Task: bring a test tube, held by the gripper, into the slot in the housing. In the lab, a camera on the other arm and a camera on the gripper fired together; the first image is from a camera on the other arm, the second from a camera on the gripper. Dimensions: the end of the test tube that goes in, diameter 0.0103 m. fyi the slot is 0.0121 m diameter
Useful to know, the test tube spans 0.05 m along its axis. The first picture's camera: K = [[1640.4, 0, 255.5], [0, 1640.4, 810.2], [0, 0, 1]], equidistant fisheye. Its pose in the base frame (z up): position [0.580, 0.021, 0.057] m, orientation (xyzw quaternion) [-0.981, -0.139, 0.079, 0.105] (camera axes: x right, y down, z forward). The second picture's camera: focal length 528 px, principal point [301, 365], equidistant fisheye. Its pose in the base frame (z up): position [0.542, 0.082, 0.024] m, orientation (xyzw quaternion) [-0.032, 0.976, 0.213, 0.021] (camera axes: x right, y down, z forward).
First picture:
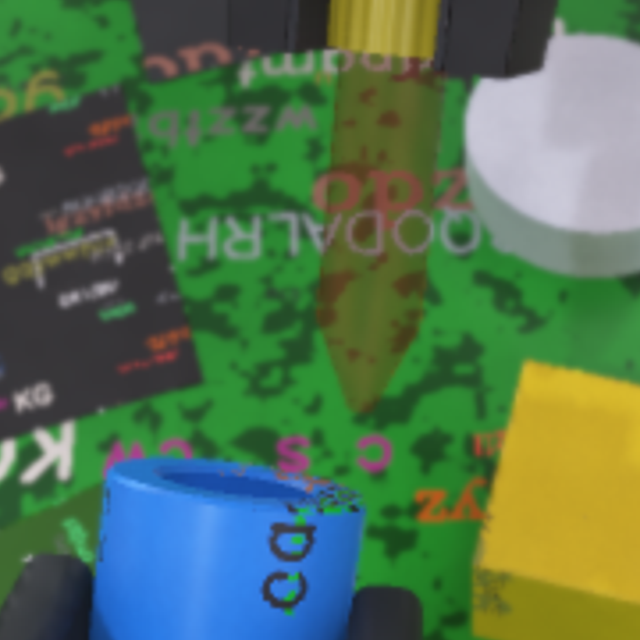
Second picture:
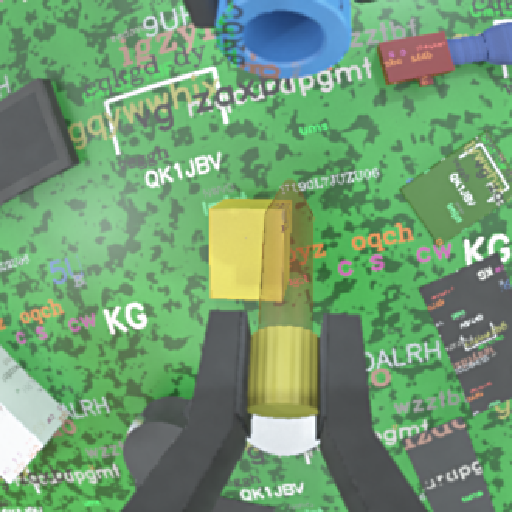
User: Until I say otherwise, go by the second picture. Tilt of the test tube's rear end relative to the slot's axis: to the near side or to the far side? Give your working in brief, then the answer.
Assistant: If it were straight, the test tube would be seen about 63° from end-on
It's seen about 52° from end-on
Its rear end leans 63 - 52 = 11° to the near side, so its leading end points to the far side
Answer: near side
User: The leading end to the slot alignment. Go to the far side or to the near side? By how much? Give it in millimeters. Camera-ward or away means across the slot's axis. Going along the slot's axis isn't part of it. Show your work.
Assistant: The second picture: leading end at [290, 182], slot at [282, 40]
The first picture: leading end at [359, 409], slot at [237, 481]
Let g be the gap along the axis, d the offset away from the second picture's camera, and s the offset to the right in the second picture
s ≈ 2.5 mm
In the second picture it looks 30.9 mm out along the axis: 0.74 g + 0.68 d - 0.01 s = 30.9
In the first picture it looks 8.9 mm out along the axis: 0.99 g + 0.15 d + 0.05 s = 8.9
Solving: g = 2.4 mm, d = 42.9 mm
Answer: near side, 42.9 mm
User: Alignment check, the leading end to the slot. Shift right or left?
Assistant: left
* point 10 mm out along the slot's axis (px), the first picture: [255, 352]
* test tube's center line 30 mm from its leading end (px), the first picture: [387, 117]
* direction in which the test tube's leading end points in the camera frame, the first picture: [-0.07, 0.86, 0.51]
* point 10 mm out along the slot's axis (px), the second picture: [279, 91]
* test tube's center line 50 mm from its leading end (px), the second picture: [283, 409]
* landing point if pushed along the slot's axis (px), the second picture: [290, 172]
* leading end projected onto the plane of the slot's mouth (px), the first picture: [356, 433]
